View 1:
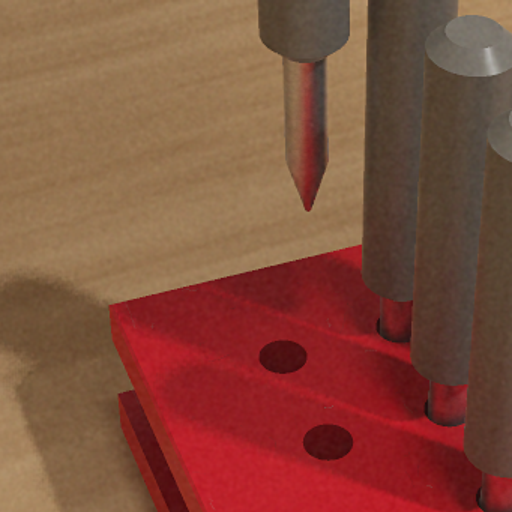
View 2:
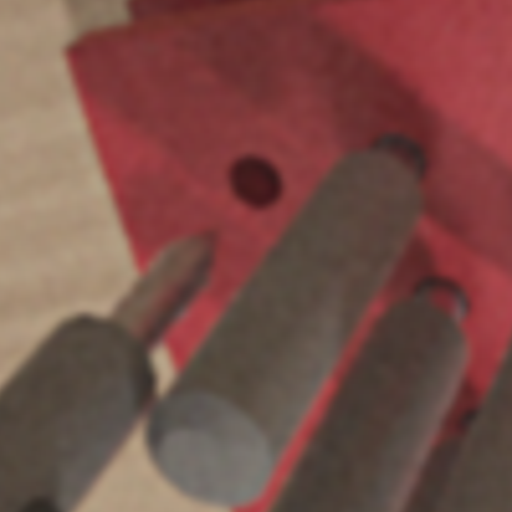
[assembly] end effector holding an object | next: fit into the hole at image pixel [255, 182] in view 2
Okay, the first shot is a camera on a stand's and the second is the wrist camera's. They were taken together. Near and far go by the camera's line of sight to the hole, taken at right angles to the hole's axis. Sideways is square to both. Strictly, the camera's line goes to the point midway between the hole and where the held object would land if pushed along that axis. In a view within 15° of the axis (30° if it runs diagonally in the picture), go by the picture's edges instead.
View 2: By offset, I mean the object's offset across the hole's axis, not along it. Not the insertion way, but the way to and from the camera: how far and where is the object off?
5.8 mm too close to the camera
